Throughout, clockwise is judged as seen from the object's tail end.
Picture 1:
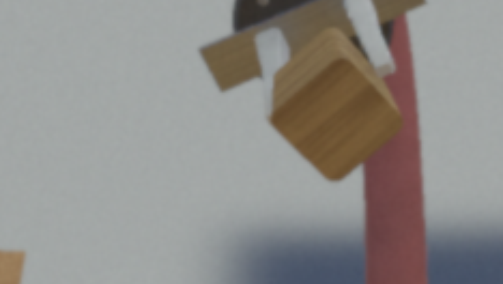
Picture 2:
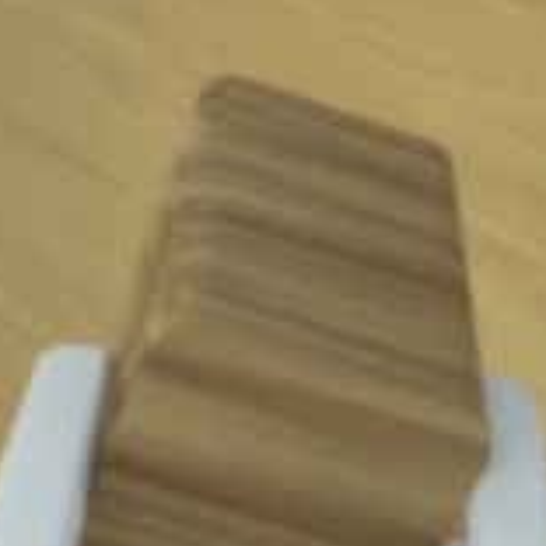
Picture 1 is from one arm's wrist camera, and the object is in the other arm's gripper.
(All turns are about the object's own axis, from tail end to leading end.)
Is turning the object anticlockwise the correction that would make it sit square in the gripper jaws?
Yes

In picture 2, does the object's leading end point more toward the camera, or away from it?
Away

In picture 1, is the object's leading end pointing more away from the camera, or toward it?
Toward
